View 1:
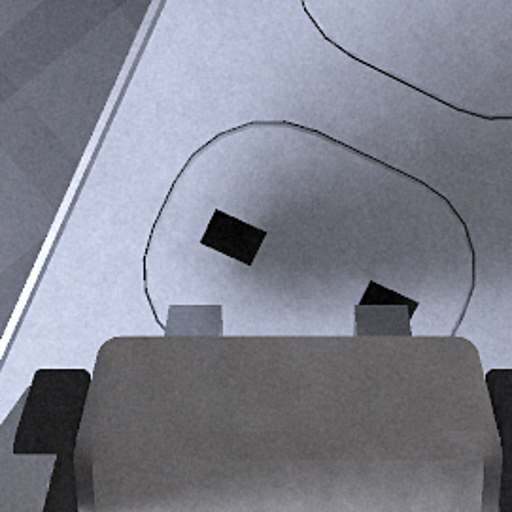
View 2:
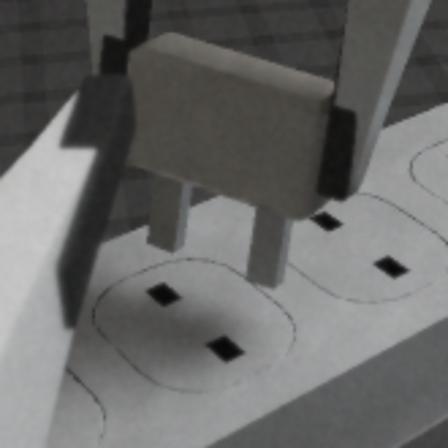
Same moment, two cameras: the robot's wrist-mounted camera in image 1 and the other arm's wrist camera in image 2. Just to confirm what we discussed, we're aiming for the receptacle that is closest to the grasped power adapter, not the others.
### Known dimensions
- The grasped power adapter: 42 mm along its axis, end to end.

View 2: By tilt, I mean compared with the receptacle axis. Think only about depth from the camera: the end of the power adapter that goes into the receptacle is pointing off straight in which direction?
Toward the camera
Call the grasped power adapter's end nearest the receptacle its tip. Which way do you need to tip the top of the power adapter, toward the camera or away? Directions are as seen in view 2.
toward
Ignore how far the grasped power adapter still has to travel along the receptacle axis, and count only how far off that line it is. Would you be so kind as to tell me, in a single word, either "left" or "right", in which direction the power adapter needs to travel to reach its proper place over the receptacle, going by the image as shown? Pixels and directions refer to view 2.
left
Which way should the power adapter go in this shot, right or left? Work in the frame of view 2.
It should go left.
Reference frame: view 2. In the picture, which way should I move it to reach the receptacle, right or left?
left
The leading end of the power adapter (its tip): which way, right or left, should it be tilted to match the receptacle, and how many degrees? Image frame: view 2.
Right, 9°
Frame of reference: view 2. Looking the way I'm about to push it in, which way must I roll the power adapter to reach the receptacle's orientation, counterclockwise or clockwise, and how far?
Clockwise, 26°.
